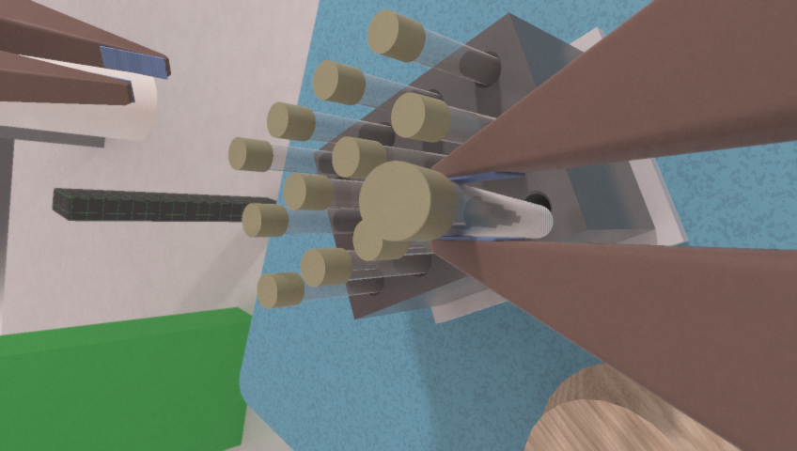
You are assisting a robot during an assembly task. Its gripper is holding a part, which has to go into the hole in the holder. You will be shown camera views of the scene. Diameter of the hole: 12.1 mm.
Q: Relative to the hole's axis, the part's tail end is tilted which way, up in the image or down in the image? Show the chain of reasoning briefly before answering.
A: Tip at (536,221)
50 mm back along its center line: (492,215)
If it were straight, that would be at (446,220)
The difference has a component of 6.9 px up in the image
At about 3.78 px/mm, that's 6.9 / 3.78 = 1.8 mm
Its tail end leans asin(1.8 / 50) = 2° that way, so its tip points down in the image
Final answer: up

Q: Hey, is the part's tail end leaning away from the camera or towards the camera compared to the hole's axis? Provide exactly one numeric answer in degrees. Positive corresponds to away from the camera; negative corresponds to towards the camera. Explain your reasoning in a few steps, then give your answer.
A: Tip at (536,221)
50 mm back along its center line: (492,215)
If it were straight, that would be at (446,220)
The difference has a component of 41.6 px towards the camera
At about 3.12 px/mm, that's 41.6 / 3.12 = 13.3 mm
Its tail end leans asin(13.3 / 50) = 15° that way, so its tip points away from the camera
Final answer: -15

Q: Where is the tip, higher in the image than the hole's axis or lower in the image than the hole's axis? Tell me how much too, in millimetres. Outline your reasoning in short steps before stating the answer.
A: Tip at (536,221), hole at (534,209)
Gap along the axis ≈ 15.7 mm
Pushed straight in, it lands at (558,221)
Its miss has a component of 11.4 px down in the image
Scale that way ≈ 2.76 px/mm
Offset = 11.4 / 2.76 = 4.1 mm
Final answer: 4.1 mm lower

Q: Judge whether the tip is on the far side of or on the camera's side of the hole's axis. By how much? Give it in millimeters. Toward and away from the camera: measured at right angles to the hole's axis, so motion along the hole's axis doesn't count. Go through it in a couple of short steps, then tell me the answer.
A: Tip at (536,221), hole at (534,209)
Gap along the axis ≈ 15.7 mm
Pushed straight in, it lands at (558,221)
Its miss has a component of 24.3 px towards the camera
Scale that way ≈ 2.53 px/mm
Offset = 24.3 / 2.53 = 9.6 mm
Final answer: 9.6 mm to the camera's side

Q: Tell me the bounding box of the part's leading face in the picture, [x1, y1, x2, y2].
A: [521, 206, 552, 236]

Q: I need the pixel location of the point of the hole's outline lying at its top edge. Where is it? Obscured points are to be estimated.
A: (534,193)

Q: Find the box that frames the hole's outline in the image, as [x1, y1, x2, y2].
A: [519, 193, 549, 226]

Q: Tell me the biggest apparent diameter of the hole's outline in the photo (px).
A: 33

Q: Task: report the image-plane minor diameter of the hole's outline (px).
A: 29

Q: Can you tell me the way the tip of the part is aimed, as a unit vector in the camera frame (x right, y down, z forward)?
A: [0.45, 0.03, 0.89]

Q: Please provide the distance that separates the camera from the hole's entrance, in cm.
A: 21.6 cm
